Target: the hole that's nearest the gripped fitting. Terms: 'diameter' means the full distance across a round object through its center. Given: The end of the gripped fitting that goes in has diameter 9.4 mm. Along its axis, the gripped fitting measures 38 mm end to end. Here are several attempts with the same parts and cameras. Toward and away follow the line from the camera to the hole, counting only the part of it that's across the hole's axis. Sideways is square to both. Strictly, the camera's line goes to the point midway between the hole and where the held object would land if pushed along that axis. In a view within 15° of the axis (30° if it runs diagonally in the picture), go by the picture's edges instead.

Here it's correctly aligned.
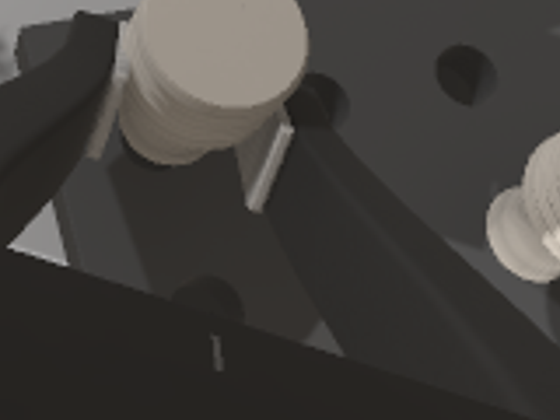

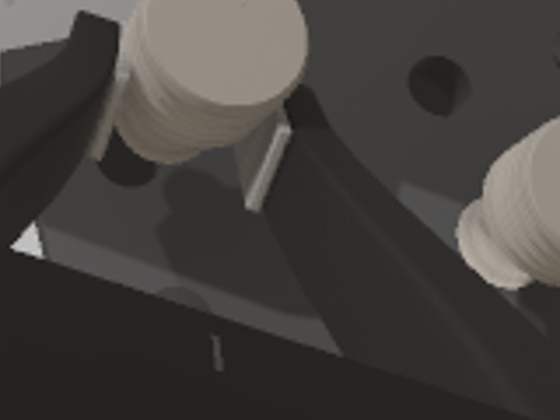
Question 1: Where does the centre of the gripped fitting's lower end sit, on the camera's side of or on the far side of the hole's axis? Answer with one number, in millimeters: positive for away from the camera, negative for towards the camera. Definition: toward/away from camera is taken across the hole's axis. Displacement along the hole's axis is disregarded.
1.2
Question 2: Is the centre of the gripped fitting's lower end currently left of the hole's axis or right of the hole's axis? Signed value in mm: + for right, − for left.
1.6
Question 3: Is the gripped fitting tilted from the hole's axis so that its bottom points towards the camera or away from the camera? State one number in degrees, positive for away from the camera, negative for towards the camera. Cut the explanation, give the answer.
-2

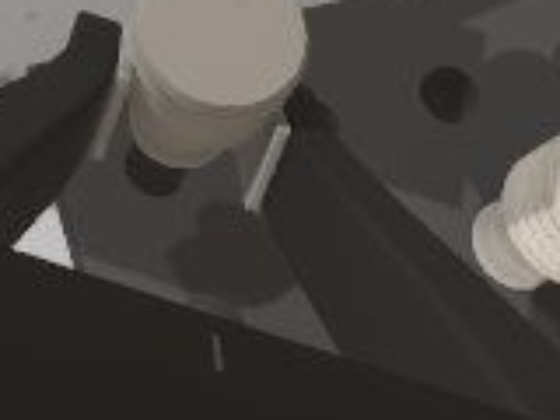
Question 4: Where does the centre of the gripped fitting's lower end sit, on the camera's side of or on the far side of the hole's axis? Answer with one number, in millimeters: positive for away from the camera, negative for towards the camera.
-0.5
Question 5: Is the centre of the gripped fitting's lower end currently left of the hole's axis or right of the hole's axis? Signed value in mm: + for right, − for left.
-0.2

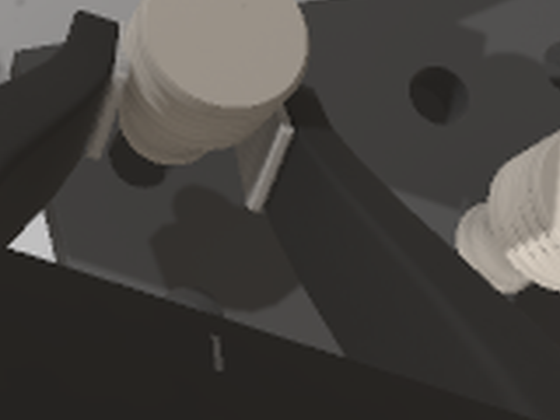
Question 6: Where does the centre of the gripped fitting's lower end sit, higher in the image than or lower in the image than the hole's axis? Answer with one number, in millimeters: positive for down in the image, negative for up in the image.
0.4
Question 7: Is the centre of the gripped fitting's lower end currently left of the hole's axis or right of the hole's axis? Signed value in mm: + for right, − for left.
-0.2
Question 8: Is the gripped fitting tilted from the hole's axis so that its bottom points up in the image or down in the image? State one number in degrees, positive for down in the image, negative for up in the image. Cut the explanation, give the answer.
0

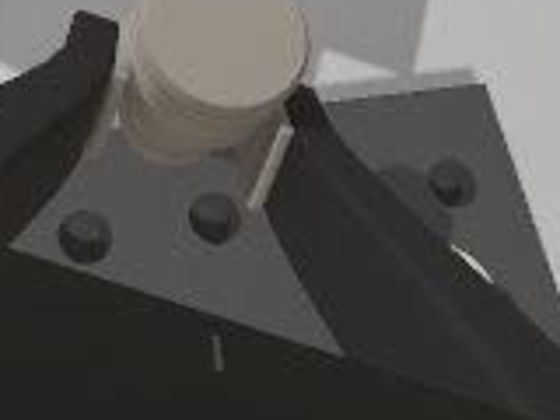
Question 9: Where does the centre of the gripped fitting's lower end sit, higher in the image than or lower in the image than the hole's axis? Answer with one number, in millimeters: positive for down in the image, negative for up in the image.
-1.4
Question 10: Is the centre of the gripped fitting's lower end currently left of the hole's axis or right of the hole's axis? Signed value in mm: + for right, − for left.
1.0
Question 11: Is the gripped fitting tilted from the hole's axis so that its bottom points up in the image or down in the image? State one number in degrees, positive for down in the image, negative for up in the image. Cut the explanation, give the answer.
0

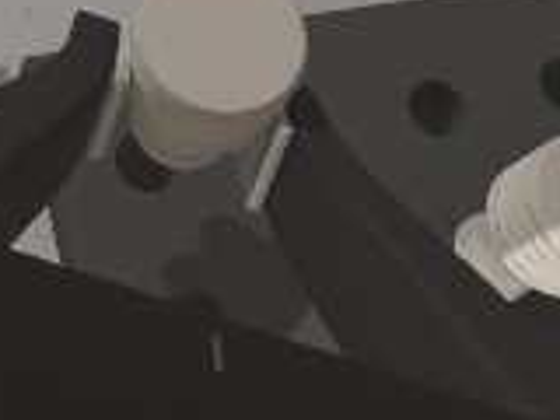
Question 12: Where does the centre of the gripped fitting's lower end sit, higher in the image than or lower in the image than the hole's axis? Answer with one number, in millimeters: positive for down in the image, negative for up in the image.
1.6
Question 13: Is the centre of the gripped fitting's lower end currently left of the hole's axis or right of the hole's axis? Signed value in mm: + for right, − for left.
0.7
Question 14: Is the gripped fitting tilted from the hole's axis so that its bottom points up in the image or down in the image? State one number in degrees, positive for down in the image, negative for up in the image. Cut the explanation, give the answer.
-2
